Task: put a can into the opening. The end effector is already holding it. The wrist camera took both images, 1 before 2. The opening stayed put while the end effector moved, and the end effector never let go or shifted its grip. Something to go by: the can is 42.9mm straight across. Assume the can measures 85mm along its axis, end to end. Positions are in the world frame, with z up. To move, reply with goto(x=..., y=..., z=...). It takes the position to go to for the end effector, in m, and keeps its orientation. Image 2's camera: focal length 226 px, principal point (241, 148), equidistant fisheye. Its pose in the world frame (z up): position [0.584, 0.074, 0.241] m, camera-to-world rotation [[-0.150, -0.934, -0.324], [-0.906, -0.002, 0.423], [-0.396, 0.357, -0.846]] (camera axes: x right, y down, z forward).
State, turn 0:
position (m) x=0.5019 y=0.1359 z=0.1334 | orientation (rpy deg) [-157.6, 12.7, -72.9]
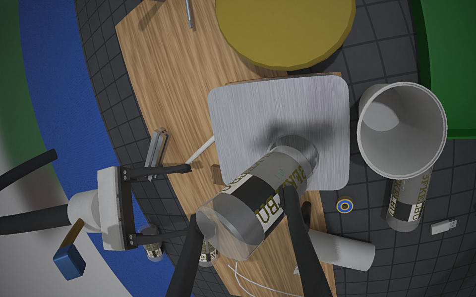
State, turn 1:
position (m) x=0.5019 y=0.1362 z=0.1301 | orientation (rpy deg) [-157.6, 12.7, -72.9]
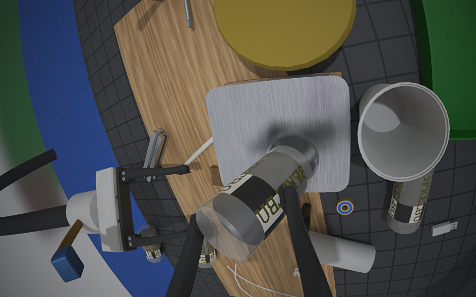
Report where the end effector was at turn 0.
x=0.5019 y=0.1359 z=0.1334

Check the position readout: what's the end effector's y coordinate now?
0.1362 m
